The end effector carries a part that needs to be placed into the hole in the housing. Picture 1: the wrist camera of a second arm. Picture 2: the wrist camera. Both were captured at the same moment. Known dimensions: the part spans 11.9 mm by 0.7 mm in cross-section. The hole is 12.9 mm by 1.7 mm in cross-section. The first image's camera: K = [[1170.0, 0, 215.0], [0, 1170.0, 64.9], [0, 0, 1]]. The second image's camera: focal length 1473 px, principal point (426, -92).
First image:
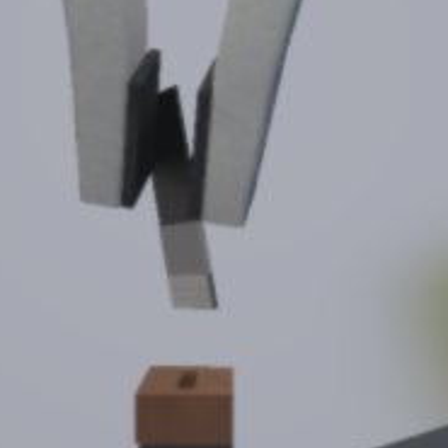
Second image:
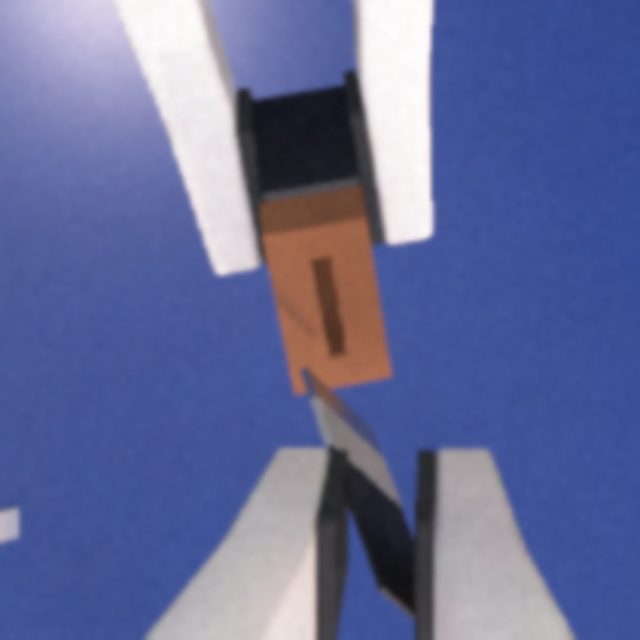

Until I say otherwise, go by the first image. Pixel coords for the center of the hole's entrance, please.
(188, 379)
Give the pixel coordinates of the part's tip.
(194, 308)
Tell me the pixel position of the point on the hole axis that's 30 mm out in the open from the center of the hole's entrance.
(189, 112)
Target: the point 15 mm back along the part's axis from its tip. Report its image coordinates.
(172, 181)
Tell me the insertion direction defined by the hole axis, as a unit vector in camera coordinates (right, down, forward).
[0.00, 0.99, -0.12]
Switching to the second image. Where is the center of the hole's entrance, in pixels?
(329, 309)
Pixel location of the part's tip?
(336, 400)
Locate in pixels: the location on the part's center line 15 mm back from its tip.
(381, 520)
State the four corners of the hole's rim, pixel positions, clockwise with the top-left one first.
(312, 262), (328, 259), (346, 354), (329, 357)
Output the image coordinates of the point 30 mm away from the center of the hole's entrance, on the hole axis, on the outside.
(360, 566)
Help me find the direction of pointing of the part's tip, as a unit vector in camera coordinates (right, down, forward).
[-0.31, -0.42, 0.85]
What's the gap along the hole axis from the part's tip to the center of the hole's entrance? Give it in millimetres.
7 mm
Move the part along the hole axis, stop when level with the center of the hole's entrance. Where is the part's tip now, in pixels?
(330, 345)
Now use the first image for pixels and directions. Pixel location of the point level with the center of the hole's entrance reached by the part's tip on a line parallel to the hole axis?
(194, 373)
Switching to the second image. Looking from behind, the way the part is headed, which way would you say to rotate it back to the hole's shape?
Clockwise.
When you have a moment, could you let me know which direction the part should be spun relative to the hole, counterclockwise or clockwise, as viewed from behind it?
Clockwise
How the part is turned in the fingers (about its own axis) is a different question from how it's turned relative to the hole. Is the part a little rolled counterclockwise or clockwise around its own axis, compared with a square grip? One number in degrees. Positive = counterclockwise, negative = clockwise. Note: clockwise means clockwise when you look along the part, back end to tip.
32
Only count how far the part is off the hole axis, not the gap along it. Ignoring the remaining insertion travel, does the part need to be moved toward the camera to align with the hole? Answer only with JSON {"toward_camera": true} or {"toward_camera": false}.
{"toward_camera": true}
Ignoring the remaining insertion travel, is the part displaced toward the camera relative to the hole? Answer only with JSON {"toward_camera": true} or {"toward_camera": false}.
{"toward_camera": false}
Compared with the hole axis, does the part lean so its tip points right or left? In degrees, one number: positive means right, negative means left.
-10
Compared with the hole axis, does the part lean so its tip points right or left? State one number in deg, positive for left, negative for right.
10
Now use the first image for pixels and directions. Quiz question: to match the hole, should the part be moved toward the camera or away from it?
Toward it
